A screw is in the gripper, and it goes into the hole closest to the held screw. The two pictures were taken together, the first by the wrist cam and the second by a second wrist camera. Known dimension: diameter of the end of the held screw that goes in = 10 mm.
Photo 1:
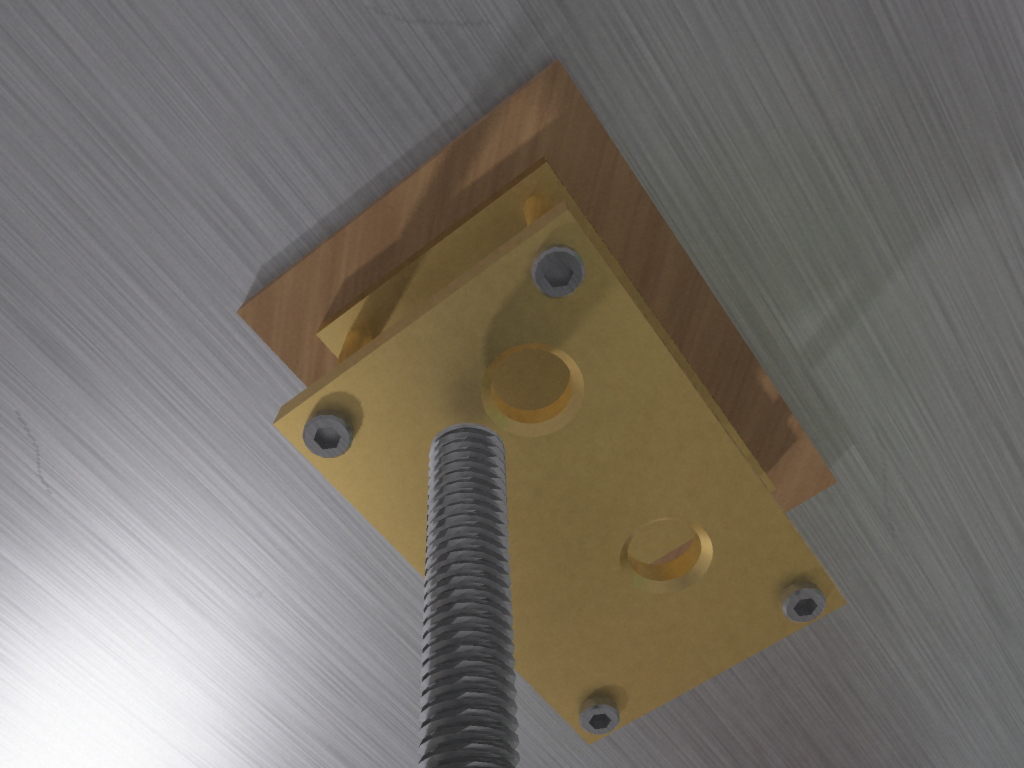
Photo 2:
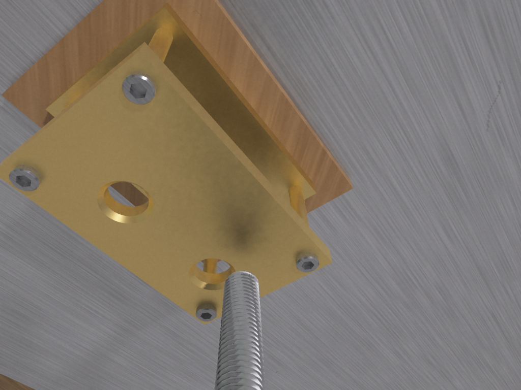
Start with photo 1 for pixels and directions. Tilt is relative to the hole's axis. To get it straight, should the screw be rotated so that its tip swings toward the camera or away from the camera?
Away from the camera
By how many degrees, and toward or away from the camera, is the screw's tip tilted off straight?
19.1 degrees, toward the camera.
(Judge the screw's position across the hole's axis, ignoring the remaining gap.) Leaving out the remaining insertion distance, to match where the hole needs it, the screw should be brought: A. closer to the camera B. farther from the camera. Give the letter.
A
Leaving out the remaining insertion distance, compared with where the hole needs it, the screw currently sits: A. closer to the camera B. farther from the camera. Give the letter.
B
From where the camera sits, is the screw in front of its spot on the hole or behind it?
behind
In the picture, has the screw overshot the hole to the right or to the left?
It has overshot to the left.
